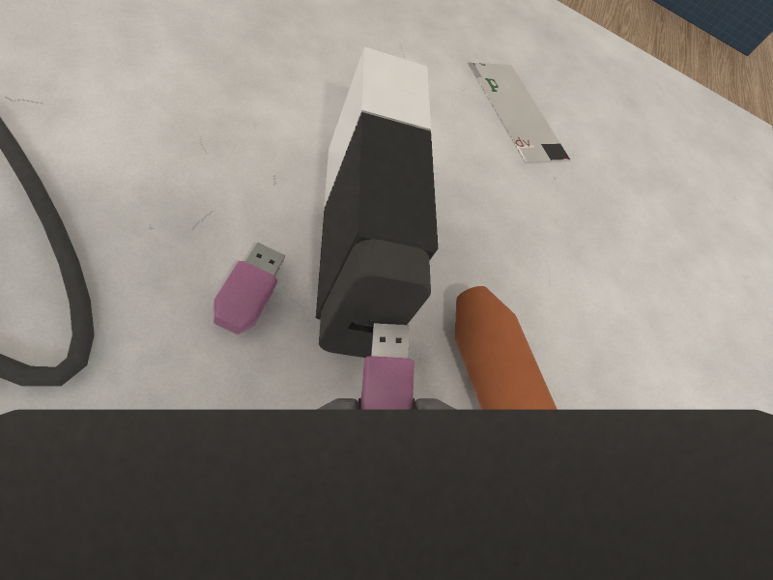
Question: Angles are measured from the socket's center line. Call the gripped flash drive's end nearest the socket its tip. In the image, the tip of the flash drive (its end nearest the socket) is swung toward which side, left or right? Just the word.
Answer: right
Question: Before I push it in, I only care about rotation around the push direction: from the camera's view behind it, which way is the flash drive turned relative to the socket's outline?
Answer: Counterclockwise
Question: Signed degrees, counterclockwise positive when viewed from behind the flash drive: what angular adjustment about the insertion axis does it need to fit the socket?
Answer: -19
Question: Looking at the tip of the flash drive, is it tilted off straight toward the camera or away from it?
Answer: Toward
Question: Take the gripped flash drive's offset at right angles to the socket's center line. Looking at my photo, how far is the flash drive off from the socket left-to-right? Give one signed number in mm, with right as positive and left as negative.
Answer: +8 mm
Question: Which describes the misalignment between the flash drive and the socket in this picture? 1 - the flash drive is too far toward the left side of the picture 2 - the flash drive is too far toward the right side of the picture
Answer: 2
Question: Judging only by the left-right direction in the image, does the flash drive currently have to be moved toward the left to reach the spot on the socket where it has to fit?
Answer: Yes
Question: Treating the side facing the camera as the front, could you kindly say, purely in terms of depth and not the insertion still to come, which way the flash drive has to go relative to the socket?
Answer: Toward the back
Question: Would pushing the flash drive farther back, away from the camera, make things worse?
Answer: No
